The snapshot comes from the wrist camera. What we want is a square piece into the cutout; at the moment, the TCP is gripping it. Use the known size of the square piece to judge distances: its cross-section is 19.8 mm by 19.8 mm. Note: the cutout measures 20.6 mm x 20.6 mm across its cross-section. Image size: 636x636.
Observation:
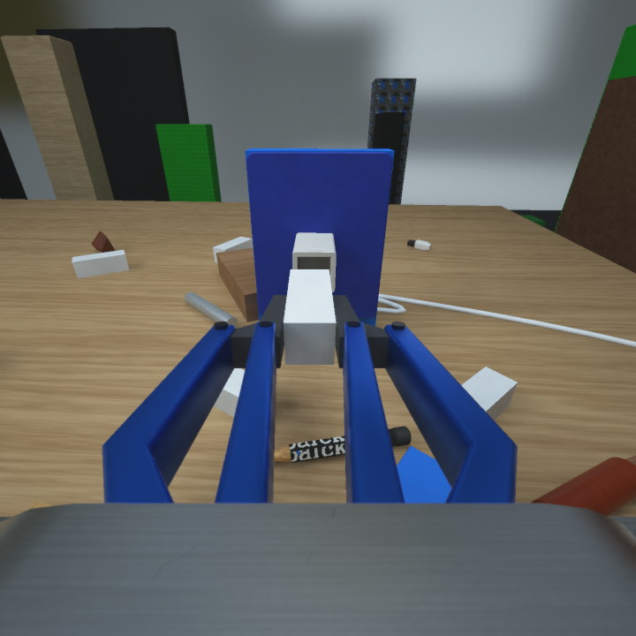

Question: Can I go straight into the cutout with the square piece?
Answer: Not yet. Move the square piece 2.2 mm to the right and 6.3 mm away from the viewer. Then push it straight in.
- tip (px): (309, 286)
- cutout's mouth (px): (314, 272)
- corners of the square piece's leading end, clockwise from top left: (290, 269), (328, 269), (327, 303), (291, 303)
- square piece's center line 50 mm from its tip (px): (309, 338)
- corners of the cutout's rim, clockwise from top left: (297, 257), (331, 257), (330, 288), (297, 287)
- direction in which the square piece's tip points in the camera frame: [0.00, -0.49, 0.87]
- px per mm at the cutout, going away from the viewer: 1.5
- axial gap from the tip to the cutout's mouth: 34.6 mm
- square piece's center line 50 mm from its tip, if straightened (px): (307, 338)
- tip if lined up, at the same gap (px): (313, 297)
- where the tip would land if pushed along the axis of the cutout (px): (310, 263)
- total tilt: 1°
